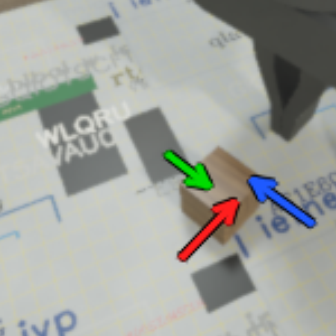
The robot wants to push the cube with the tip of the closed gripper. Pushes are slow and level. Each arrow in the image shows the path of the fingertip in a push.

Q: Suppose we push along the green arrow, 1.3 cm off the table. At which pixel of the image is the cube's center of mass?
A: (220, 195)

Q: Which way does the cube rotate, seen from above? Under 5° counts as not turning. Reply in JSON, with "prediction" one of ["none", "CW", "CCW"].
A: {"prediction": "none"}
